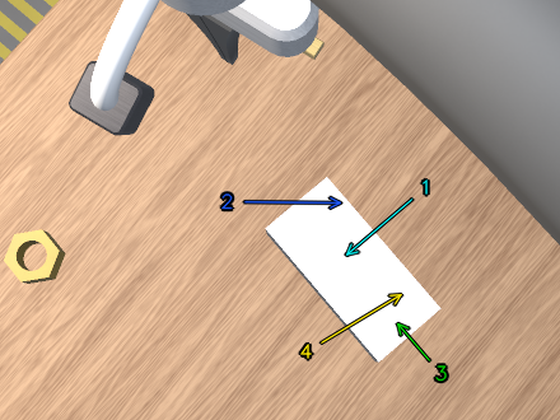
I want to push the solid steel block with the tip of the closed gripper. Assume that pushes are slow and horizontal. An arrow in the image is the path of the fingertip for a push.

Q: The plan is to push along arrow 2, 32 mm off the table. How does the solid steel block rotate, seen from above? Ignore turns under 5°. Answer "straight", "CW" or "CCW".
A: CW

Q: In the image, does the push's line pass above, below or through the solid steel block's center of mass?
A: Above it

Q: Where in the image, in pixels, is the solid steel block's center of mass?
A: (351, 270)

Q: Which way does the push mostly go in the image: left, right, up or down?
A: right

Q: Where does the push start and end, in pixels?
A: From (244, 201) to (340, 202)
